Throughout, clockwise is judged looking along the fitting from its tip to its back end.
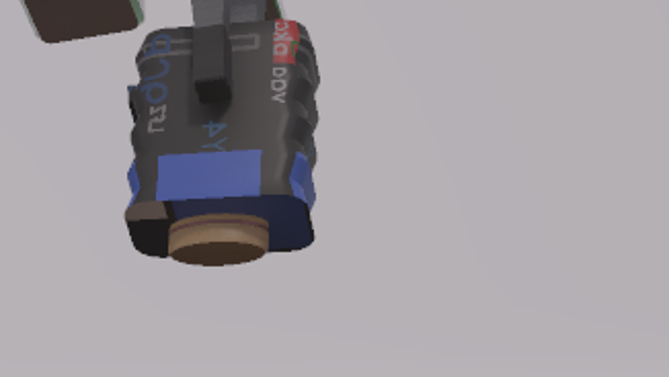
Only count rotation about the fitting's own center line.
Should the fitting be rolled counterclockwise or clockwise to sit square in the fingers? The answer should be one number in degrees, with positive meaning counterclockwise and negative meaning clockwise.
4
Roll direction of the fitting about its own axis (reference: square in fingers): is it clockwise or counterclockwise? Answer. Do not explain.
clockwise
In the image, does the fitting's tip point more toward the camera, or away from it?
toward
